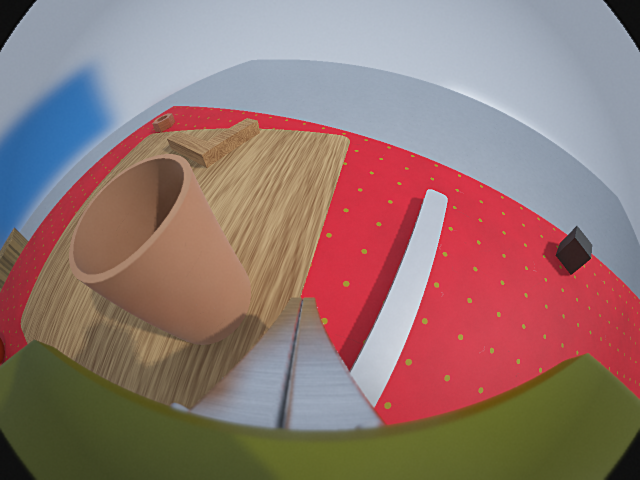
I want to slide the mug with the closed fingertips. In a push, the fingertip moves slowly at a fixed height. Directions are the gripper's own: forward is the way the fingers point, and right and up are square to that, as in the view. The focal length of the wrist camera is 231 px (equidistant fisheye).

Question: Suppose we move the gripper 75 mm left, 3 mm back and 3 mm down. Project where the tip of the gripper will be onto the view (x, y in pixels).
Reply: (174, 306)

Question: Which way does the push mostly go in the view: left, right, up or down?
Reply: left

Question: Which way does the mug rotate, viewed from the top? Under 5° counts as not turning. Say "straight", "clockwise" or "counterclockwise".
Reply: clockwise
